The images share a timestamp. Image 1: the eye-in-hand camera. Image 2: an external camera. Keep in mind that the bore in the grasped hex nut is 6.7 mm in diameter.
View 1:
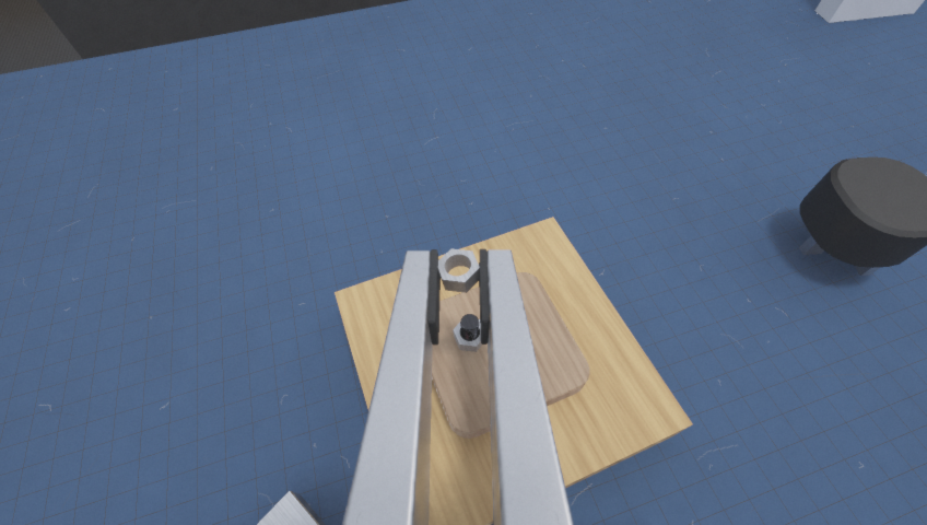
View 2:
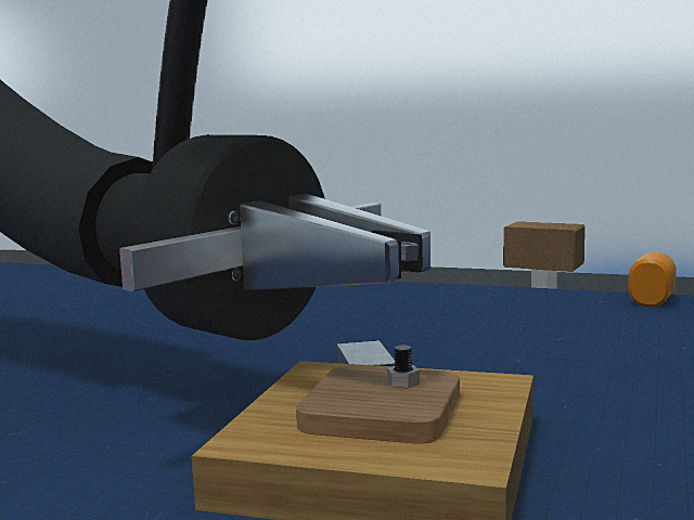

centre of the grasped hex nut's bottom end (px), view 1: [460, 276]
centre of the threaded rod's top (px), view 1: [469, 321]
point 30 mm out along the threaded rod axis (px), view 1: [469, 270]
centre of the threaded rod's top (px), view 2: [402, 347]
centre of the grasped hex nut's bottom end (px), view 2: [401, 258]
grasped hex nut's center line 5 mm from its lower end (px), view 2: [402, 243]
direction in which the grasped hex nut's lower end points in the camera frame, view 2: [-0.08, 0.98, 0.16]
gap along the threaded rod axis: 30 mm
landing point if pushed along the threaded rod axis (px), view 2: [402, 344]
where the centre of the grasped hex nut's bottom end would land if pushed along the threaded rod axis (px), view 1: [462, 326]

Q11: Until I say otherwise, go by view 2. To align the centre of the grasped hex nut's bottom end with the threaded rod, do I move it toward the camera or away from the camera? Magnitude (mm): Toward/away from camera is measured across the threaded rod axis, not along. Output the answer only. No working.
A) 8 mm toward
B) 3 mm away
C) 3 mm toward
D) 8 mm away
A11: C

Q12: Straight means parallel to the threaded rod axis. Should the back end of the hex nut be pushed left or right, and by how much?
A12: Left, 6°

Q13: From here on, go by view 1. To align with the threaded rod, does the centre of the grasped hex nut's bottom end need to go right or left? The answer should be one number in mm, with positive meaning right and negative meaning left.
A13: +2

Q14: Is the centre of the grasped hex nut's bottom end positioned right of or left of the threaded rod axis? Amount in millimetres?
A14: left, 2 mm
